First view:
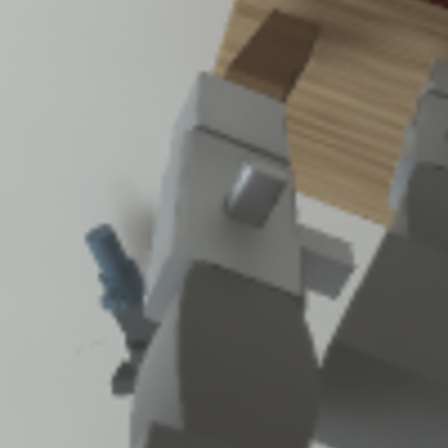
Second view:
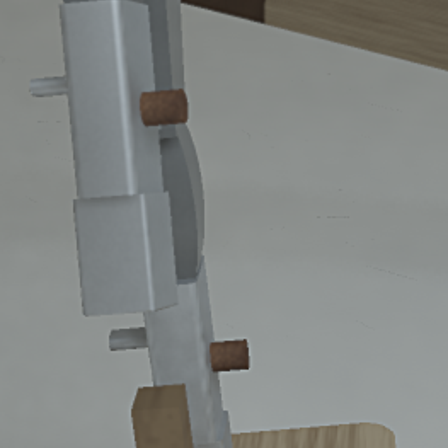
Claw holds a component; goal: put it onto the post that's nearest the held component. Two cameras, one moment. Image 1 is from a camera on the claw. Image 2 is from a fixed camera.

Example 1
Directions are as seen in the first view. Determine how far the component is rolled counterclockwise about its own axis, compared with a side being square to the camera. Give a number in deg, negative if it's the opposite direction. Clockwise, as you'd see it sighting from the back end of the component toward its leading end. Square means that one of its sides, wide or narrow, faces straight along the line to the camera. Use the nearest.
-23
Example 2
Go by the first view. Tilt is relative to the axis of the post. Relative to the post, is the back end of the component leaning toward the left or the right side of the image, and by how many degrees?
Toward the right side, 14 degrees
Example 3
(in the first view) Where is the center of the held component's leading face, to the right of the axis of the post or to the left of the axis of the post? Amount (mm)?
0.2 mm right
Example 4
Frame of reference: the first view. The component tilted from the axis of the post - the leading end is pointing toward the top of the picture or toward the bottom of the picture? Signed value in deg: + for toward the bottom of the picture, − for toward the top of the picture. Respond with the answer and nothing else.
-5
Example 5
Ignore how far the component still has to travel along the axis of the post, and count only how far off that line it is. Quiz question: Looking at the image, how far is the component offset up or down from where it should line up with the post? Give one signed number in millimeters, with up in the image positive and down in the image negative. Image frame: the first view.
+2.2 mm
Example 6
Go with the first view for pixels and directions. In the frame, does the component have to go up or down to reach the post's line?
It has to go down in the frame.
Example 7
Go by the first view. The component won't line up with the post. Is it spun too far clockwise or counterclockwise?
It's spun 8° too far clockwise.
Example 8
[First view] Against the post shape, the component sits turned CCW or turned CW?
CW
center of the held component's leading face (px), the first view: [228, 117]
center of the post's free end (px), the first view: [248, 97]
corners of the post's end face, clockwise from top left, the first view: [226, 67], [284, 89], [270, 127], [214, 106]
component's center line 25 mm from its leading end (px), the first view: [226, 202]
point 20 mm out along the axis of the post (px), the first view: [218, 143]
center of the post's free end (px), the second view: [158, 397]
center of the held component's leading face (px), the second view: [131, 310]
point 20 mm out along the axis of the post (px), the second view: [141, 276]
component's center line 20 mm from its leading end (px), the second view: [120, 181]
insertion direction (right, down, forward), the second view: [0.09, 0.94, 0.33]
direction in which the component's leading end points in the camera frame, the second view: [0.08, 0.99, 0.08]
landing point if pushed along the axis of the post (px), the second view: [144, 399]
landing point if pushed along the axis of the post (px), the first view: [250, 85]
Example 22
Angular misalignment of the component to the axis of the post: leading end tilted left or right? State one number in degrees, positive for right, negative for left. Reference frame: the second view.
-3
